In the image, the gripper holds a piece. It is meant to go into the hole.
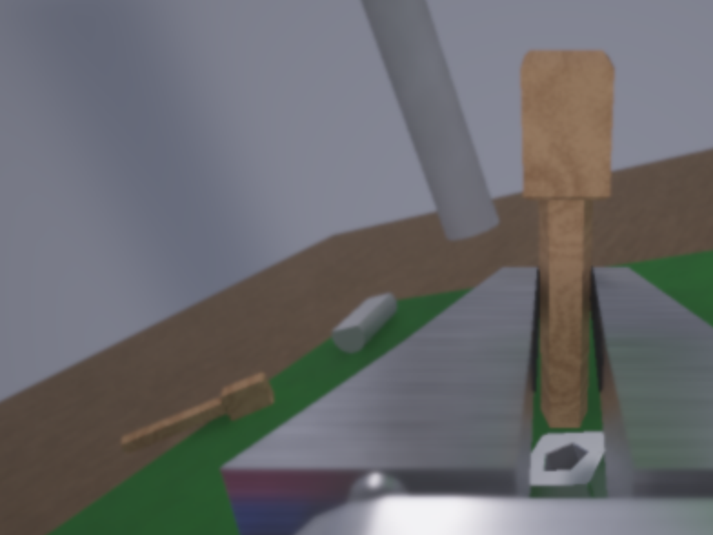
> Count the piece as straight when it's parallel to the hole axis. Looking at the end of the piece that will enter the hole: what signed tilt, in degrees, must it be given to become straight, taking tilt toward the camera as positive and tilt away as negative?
11°
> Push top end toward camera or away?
away
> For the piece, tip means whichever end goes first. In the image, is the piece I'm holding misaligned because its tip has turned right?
No
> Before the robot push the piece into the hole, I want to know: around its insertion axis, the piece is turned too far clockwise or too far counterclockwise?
Too far counterclockwise
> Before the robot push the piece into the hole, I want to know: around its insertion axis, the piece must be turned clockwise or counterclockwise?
Clockwise
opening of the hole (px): (564, 457)
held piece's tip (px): (564, 416)
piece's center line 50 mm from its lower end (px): (565, 198)
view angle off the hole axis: 59°
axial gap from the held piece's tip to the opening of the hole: 11.1 mm
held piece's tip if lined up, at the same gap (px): (549, 415)
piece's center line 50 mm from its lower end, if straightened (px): (491, 199)
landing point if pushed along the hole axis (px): (578, 458)
